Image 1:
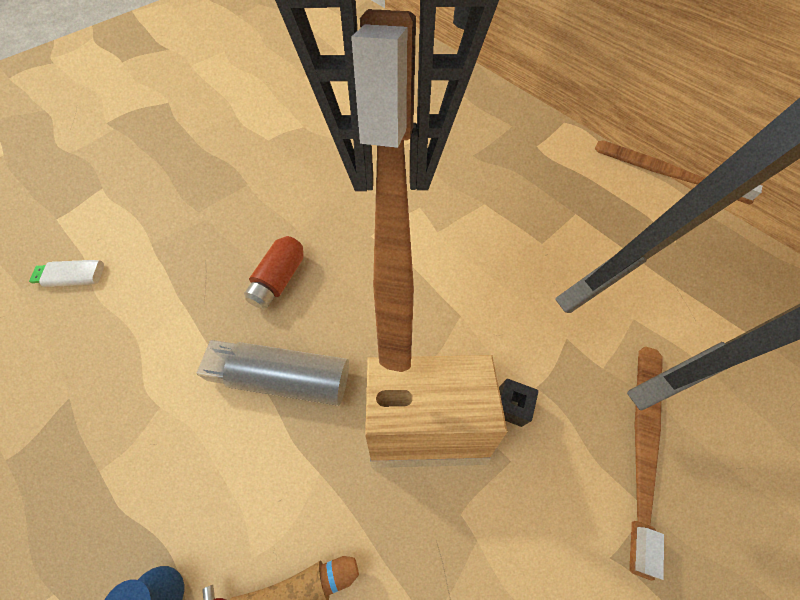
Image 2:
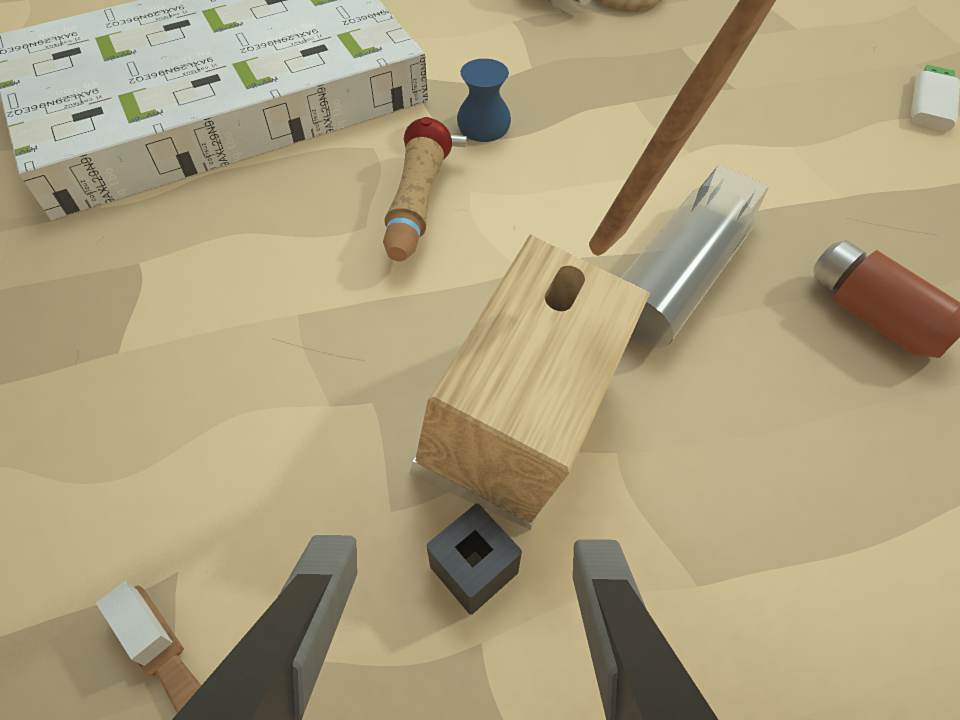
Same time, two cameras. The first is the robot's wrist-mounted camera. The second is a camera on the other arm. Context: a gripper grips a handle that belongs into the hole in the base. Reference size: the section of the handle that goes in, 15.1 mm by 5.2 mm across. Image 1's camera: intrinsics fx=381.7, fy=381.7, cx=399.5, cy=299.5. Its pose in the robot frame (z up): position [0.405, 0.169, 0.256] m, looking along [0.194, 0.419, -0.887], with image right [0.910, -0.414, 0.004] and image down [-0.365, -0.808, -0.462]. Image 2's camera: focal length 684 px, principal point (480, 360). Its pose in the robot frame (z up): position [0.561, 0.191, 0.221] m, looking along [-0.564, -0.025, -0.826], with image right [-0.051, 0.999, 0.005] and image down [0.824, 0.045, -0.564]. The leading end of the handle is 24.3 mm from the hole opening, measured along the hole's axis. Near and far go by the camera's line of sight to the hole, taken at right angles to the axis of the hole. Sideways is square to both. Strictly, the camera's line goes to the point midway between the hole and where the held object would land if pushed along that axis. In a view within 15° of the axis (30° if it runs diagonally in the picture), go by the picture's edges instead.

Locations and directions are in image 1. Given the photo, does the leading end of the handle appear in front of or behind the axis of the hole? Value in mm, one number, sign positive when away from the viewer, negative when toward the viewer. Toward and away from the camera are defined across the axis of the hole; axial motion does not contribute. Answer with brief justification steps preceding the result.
Image 1: leading end at (395, 367), hole at (394, 398)
Image 2: leading end at (602, 245), hole at (565, 287)
Let g be the gap along the axis, d the offset away from image 1's camera, and s the offset to the right in image 1
s ≈ 0.7 mm
In image 1 it looks 13.7 mm out along the axis: 0.39 g + 0.92 d = 13.7
In image 2 it looks 14.7 mm out along the axis: 0.64 g - 0.04 d - 0.77 s = 14.7
Solving: g = 24.1 mm, d = 4.7 mm
So: 4.7
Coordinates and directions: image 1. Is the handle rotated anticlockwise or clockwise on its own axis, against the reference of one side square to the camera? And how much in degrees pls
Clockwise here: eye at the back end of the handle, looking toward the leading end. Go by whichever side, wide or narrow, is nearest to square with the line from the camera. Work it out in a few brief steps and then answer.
Across its leading end, its midline runs from (385, 366) to (404, 369)
Square to the camera, that would run from (385, 368) to (404, 367)
So it's rolled about 14° clockwise
So: 14° clockwise
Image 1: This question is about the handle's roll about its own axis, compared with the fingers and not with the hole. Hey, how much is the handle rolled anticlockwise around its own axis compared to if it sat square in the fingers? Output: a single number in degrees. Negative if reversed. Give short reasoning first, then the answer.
Across its leading end, its midline runs from (385, 366) to (404, 369)
Square in the fingers, that would run from (385, 368) to (404, 367)
So it's rolled about 14° clockwise
So: -14
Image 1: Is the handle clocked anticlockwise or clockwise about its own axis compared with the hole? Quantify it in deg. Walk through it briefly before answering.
Across its leading end, its midline runs from (385, 366) to (404, 369)
Matched to the hole, that would run from (385, 368) to (404, 367)
So it's rolled about 14° clockwise
So: 14° clockwise
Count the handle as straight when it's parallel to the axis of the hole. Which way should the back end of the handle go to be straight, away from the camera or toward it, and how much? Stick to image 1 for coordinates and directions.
Toward the camera, 4 degrees.
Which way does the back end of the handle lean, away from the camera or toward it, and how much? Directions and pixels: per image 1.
Away from the camera, 4 degrees.
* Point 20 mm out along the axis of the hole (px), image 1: (393, 381)
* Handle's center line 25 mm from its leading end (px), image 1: (394, 336)
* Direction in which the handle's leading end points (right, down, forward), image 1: [0.00, 0.67, 0.75]
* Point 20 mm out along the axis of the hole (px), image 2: (583, 246)
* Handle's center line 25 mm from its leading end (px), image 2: (641, 184)
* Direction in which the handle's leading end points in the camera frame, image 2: [-0.23, 0.46, 0.86]
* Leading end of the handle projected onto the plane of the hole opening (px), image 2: (577, 296)
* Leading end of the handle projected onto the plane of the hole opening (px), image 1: (395, 389)
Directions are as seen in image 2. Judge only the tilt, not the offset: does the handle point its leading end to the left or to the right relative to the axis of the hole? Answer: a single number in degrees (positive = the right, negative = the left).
-4
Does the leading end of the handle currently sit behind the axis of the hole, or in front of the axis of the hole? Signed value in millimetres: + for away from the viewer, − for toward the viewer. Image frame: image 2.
-0.8
